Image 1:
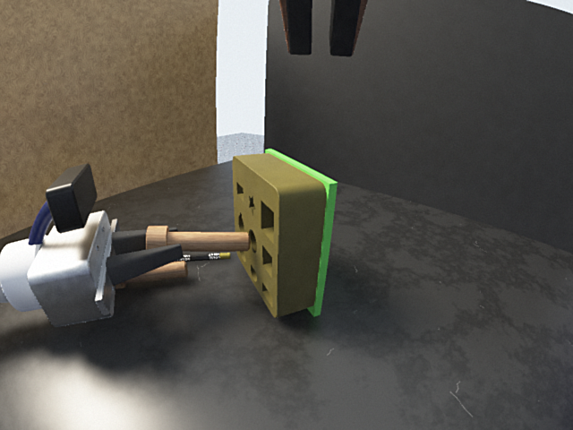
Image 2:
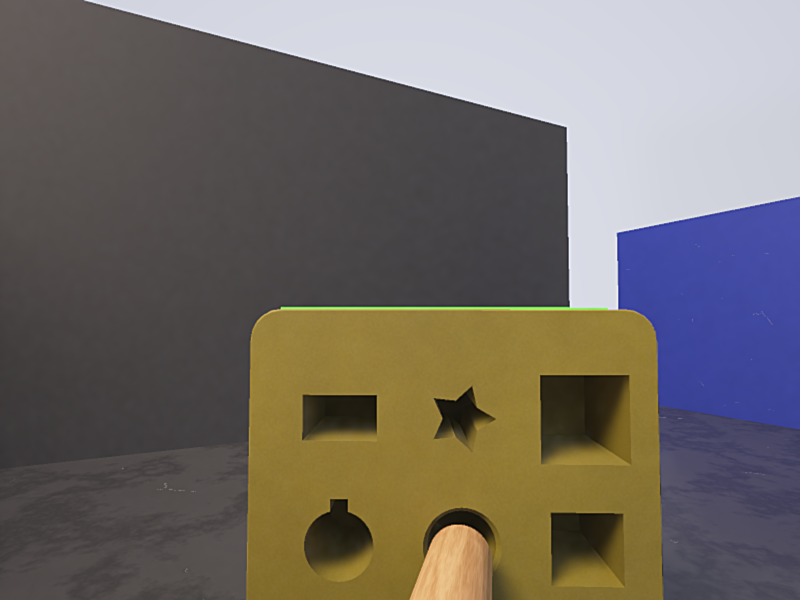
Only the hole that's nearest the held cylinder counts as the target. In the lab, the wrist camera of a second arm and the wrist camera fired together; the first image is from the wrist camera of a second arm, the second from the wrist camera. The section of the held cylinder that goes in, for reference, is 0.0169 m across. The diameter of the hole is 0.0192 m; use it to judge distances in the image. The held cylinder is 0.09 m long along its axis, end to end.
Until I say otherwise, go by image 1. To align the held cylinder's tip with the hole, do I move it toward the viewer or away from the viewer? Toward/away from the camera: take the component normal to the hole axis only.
Toward
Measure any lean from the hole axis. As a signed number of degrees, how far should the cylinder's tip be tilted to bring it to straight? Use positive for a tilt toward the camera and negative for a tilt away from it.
-5.4°
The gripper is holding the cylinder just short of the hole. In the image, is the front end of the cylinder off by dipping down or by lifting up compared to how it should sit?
down
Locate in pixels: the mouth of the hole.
(252, 241)
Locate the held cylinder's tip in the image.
(249, 241)
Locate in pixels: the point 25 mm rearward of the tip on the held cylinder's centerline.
(221, 242)
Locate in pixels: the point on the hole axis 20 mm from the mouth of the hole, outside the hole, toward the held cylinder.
(231, 245)
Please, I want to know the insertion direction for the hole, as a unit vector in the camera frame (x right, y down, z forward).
[0.90, -0.15, 0.40]
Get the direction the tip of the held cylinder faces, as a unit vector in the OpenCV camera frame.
[0.95, 0.02, 0.30]
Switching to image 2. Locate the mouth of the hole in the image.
(462, 547)
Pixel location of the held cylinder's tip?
(460, 555)
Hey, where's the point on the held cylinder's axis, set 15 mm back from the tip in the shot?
(456, 579)
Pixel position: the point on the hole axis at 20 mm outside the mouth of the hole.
(471, 589)
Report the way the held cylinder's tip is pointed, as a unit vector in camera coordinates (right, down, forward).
[0.20, 0.15, 0.97]
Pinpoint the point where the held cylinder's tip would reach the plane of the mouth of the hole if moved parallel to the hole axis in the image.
(459, 550)
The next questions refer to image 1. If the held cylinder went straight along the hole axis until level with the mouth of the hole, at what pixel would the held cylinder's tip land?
(252, 241)
